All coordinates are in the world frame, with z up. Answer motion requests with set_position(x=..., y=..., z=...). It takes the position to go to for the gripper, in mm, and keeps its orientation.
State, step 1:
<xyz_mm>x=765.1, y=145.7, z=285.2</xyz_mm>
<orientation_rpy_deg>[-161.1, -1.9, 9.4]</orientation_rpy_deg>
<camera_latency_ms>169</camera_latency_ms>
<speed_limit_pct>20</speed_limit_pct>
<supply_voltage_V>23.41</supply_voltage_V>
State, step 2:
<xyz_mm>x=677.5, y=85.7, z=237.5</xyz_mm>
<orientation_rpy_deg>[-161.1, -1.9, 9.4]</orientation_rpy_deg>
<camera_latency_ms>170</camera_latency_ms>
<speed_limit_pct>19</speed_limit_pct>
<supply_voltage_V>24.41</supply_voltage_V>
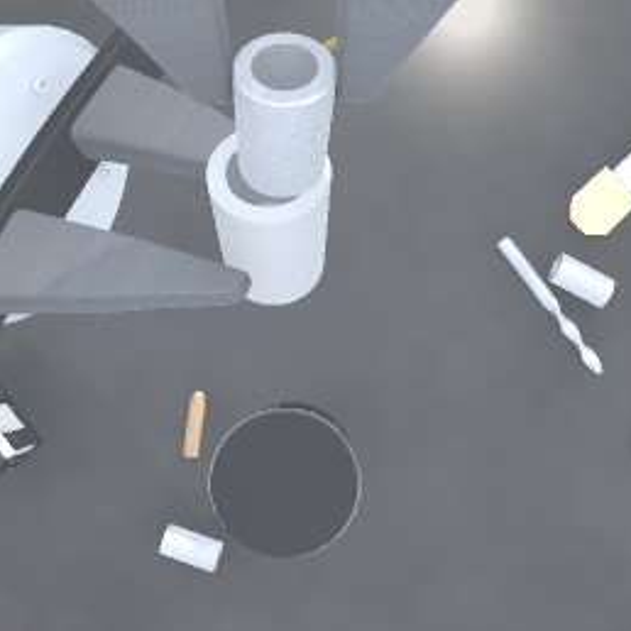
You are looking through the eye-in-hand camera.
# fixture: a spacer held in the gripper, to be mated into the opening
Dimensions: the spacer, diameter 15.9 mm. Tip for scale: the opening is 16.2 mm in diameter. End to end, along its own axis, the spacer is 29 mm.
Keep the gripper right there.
set_position(x=677.5, y=85.7, z=237.5)
